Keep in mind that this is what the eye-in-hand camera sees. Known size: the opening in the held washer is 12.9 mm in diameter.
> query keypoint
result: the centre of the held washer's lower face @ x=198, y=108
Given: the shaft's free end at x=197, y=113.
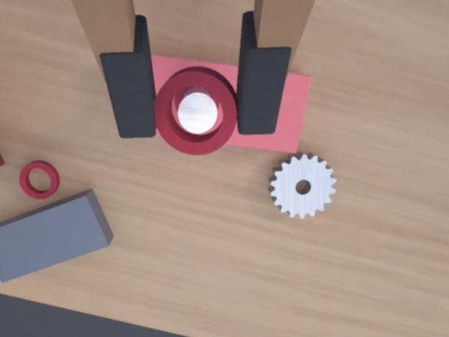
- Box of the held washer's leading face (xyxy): [159, 65, 238, 146]
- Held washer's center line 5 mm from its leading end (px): x=195, y=114
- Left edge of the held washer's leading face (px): x=159, y=106
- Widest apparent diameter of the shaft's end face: 40 px
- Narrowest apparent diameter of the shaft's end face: 39 px
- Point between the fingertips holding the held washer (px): x=196, y=117
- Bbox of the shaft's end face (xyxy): [178, 92, 216, 133]
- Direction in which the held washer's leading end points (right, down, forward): [0.17, -0.52, 0.83]
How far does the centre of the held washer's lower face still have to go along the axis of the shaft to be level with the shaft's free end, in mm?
Unclear when looking along the axis: roughly 34 to 50 mm. A look from the side would help.
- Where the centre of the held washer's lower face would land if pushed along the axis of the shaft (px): x=197, y=98
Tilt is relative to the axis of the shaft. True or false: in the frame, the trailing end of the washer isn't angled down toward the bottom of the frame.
False
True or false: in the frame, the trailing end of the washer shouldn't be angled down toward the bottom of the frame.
True
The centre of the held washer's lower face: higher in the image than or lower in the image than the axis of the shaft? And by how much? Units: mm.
Higher, 4.6 mm
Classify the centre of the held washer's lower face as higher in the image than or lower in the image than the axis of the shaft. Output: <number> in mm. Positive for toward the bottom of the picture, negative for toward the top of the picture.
-4.6
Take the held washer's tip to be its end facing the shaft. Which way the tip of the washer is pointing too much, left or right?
It points too much to the right.
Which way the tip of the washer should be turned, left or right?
It should be turned to the left.
